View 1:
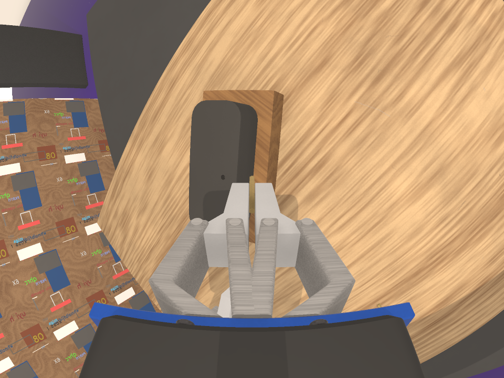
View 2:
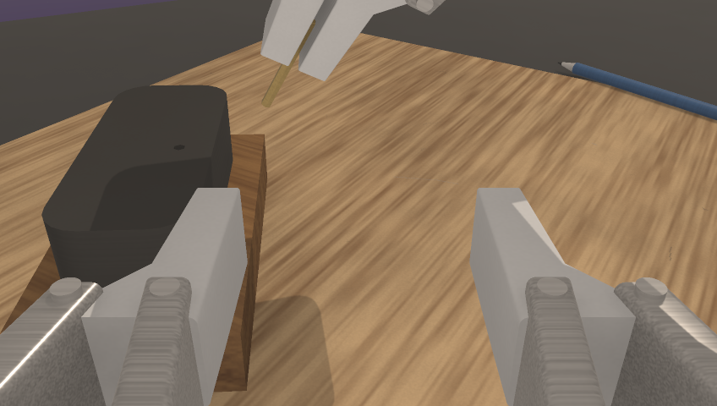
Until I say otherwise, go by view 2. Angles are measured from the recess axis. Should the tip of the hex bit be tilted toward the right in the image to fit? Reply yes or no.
yes
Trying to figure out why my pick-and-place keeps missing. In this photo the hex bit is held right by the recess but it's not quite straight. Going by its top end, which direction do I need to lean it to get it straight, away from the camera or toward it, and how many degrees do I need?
Away from the camera, 21°
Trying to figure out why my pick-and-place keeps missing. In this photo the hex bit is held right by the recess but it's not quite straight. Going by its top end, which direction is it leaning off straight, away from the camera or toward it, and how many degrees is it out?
Toward the camera, 21°
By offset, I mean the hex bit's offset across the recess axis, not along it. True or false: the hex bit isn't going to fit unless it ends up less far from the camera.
True
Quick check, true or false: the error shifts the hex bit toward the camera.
False
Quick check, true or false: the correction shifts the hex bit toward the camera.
True
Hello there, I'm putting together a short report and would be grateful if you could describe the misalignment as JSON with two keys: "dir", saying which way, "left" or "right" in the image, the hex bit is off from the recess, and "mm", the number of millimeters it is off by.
{"dir": "right", "mm": 28.9}
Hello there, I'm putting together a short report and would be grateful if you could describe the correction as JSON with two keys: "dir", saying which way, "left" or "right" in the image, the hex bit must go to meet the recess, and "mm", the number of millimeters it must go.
{"dir": "left", "mm": 28.9}
